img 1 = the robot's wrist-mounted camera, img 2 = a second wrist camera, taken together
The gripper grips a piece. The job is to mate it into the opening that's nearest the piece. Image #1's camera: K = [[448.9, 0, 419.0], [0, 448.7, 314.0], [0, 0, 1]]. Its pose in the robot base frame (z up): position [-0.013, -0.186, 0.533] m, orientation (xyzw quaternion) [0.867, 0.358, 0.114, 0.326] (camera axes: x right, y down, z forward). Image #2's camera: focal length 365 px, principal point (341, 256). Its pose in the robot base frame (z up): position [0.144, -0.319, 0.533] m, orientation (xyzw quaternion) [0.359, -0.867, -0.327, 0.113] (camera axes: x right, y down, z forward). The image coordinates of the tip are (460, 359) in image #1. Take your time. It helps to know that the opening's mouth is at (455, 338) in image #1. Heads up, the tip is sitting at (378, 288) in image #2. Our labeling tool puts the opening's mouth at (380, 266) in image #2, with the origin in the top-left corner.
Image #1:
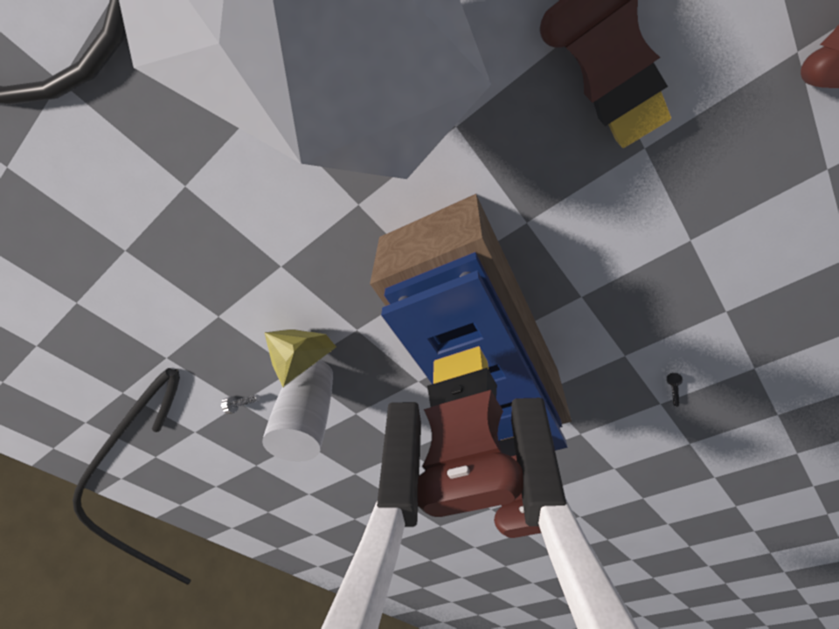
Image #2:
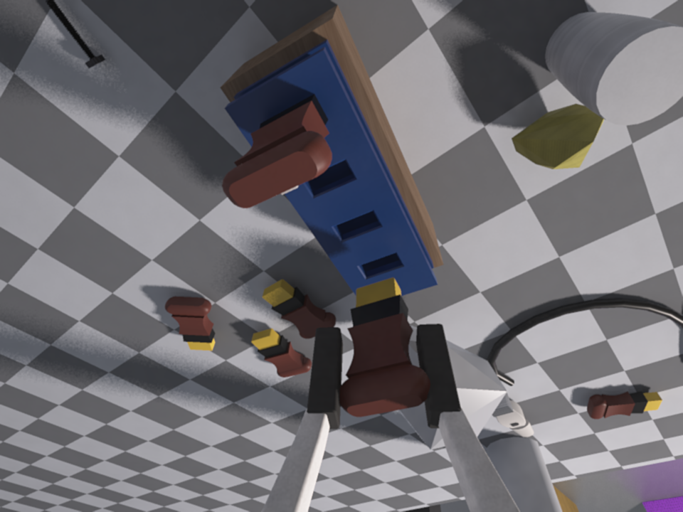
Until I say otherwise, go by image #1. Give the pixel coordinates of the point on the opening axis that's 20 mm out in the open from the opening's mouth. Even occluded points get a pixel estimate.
(456, 383)
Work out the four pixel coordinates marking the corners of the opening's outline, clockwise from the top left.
(429, 339), (473, 323), (481, 338), (438, 352)
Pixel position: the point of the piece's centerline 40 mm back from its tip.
(466, 475)
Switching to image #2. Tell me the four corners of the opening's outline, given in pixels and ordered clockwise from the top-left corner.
(358, 266), (395, 253), (402, 266), (366, 278)
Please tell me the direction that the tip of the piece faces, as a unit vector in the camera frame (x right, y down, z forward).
[0.04, -0.65, 0.76]
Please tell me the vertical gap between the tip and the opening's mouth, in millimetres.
11 mm
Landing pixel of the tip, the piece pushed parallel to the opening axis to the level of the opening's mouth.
(377, 268)
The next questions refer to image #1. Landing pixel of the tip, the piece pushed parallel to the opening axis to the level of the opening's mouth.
(459, 335)
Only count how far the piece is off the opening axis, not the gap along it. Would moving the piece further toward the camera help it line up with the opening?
No
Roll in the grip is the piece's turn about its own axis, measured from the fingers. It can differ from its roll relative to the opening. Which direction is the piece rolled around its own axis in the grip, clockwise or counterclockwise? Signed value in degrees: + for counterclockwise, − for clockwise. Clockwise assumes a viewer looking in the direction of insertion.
+21
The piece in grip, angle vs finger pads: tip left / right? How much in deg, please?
0°
